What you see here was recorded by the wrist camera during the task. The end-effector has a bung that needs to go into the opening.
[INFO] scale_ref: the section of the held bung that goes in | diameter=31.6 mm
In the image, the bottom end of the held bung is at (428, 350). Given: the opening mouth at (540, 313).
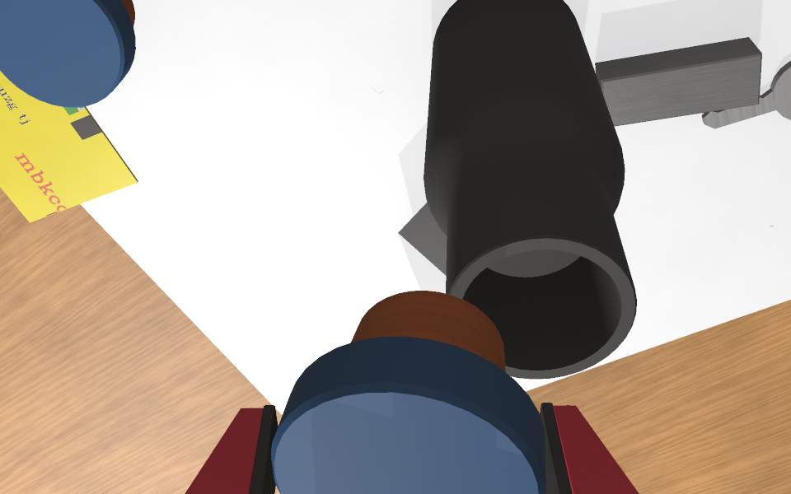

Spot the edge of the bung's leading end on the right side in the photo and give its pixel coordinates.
(504, 352)
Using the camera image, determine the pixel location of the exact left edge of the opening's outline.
(460, 316)
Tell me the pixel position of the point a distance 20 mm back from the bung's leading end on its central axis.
(414, 427)
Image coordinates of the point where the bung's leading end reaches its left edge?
(356, 348)
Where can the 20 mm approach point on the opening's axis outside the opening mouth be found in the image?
(549, 386)
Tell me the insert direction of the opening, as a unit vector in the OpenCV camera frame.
[0.06, -0.59, 0.81]
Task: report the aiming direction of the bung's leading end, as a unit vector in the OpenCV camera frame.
[0.16, -0.56, 0.82]
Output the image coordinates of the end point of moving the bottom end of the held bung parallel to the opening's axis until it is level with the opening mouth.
(430, 316)
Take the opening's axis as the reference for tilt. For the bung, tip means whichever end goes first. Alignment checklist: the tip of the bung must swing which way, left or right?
left
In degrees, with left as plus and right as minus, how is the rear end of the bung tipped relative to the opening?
+5°
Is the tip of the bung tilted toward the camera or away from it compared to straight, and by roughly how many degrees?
Away from the camera, 2°
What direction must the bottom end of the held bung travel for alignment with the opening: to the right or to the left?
right
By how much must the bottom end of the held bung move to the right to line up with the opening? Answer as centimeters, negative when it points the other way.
2.2
